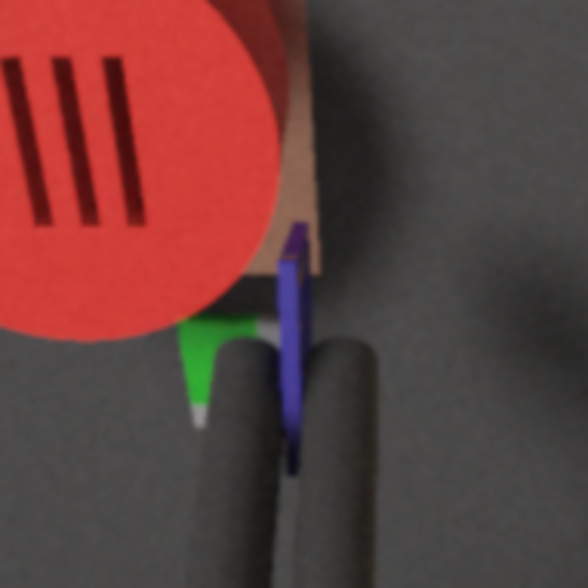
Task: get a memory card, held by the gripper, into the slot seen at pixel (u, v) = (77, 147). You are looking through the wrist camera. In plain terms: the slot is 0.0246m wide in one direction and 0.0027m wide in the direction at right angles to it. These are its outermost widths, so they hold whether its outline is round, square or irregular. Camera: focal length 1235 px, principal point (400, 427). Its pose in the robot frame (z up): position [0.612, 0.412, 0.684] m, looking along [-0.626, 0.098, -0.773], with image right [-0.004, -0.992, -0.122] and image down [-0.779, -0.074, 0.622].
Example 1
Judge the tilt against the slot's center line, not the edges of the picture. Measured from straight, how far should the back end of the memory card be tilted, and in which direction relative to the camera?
21°, away from the camera
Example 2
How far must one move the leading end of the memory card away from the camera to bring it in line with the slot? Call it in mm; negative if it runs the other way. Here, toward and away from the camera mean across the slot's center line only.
-6.9
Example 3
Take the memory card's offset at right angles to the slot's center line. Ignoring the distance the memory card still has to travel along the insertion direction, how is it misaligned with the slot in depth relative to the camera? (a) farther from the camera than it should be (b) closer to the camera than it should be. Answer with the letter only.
a
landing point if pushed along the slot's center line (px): (309, 256)
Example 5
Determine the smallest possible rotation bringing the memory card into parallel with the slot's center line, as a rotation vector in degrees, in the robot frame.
[-1, -22, -3]
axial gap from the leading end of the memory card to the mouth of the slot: 14.5 mm
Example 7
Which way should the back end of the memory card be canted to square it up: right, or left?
It should be canted right.
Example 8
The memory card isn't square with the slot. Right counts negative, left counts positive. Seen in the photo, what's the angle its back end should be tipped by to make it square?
-5°
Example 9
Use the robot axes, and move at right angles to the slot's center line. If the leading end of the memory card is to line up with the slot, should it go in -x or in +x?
+x
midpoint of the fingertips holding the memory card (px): (297, 368)
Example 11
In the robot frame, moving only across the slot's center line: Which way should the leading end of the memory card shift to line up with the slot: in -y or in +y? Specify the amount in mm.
+y, 29.7 mm
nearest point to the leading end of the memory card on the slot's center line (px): (54, 199)
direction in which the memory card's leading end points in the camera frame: [-0.03, -0.29, 0.96]
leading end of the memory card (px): (304, 312)
